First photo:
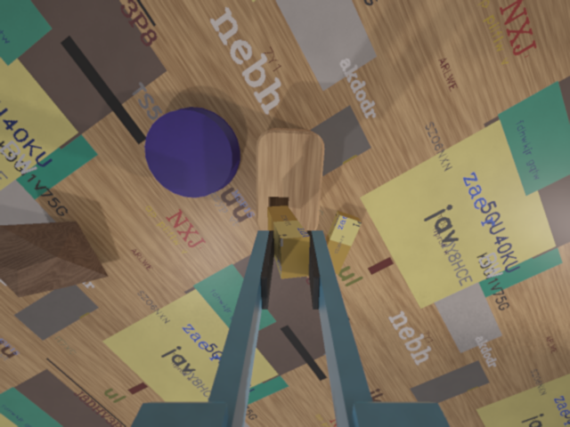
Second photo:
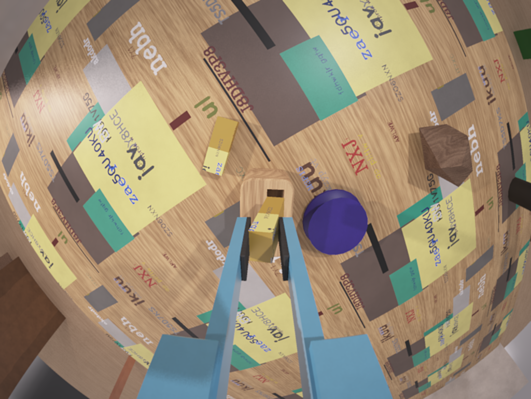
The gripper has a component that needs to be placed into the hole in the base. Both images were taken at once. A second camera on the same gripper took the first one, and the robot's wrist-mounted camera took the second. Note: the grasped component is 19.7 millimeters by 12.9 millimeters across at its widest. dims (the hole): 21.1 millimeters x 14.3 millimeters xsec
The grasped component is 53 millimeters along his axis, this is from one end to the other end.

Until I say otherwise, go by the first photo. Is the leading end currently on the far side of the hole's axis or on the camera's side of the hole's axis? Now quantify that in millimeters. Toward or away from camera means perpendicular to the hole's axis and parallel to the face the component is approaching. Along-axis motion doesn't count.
0.2 mm to the far side

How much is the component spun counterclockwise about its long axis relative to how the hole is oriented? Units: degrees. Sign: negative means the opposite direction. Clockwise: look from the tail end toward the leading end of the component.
2

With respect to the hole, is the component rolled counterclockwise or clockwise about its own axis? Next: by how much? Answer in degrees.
2° counterclockwise

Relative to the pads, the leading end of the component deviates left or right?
left

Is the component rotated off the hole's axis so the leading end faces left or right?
left

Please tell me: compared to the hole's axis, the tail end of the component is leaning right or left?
right

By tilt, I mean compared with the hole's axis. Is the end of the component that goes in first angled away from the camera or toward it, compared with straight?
away
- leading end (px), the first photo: (277, 221)
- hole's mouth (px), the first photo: (278, 211)
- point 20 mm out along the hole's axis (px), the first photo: (276, 221)
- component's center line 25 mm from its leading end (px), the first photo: (284, 235)
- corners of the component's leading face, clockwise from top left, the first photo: (267, 206), (287, 205), (287, 235), (267, 236)
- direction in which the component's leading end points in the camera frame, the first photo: [-0.19, -0.27, 0.94]
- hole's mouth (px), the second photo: (275, 201)
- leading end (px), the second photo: (275, 209)
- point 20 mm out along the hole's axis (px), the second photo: (276, 210)
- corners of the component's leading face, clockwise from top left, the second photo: (266, 196), (284, 197), (283, 222), (266, 220)
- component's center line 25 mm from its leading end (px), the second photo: (269, 224)
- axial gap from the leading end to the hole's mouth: 18.9 mm
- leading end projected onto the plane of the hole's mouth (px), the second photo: (274, 201)
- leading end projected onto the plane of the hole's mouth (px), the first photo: (278, 211)

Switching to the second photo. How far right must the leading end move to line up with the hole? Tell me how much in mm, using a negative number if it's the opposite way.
0.5
